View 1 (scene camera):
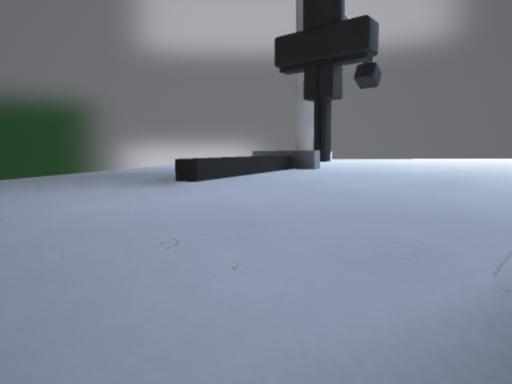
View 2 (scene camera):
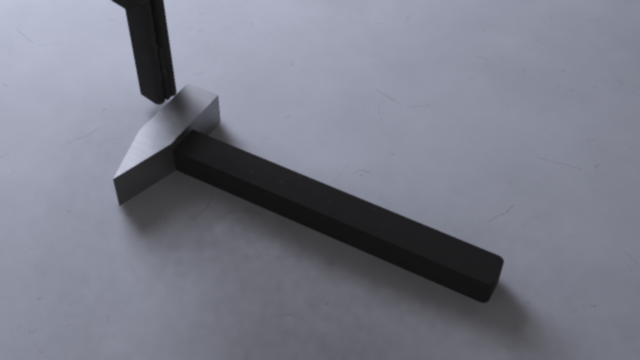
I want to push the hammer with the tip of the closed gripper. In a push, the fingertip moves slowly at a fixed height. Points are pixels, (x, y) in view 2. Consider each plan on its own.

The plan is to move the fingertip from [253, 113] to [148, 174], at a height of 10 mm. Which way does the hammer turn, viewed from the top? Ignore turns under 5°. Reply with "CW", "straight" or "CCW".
CW

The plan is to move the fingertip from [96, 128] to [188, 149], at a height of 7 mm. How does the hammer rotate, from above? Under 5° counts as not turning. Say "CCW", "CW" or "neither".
neither

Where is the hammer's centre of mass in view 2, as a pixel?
[190, 145]
